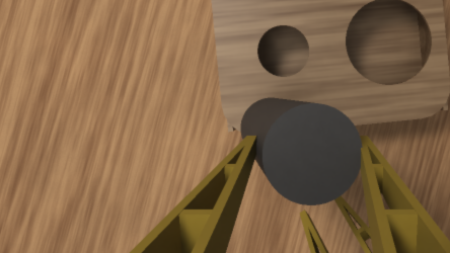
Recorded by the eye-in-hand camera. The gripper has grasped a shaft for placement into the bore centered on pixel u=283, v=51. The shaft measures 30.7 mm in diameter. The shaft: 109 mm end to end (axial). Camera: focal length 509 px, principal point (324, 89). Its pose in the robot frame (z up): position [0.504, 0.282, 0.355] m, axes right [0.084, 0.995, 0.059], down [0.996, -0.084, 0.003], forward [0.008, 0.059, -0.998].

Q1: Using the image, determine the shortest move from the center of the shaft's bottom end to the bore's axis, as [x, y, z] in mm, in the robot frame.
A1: [-41.9, 8.9, 0.0]
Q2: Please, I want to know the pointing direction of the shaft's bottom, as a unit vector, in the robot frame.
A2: [-0.01, -0.16, -0.99]
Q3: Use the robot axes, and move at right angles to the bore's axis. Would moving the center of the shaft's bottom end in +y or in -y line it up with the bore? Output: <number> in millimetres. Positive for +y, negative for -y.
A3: +8.9
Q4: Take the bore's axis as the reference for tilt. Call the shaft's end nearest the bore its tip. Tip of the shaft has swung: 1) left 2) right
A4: 1
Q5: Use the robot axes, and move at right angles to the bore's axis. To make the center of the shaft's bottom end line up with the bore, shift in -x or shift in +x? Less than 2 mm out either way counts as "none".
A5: -x
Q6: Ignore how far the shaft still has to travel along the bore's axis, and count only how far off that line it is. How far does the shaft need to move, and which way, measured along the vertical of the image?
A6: 42.5 mm toward the top
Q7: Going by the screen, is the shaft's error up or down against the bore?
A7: The error is down on the screen.
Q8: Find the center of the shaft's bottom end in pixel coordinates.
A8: (270, 127)
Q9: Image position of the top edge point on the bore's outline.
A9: (283, 25)
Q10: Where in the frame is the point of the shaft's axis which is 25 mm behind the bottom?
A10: (277, 131)
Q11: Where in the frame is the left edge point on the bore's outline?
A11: (257, 50)
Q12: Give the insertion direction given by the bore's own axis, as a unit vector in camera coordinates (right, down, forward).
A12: [-0.06, 0.00, 1.00]
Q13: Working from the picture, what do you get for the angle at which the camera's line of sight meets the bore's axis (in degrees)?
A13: 4.3
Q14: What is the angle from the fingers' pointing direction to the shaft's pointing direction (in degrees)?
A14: 18.9
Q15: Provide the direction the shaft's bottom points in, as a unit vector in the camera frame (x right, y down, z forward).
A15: [-0.22, 0.00, 0.98]
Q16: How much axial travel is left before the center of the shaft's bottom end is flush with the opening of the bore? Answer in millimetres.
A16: Hard to tell when looking along the axis: about 35 to 67 mm. A look from the side would help.
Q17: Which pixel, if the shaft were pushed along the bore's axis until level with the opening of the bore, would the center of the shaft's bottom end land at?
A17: (274, 121)
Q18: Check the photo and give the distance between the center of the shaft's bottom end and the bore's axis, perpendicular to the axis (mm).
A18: 42.8
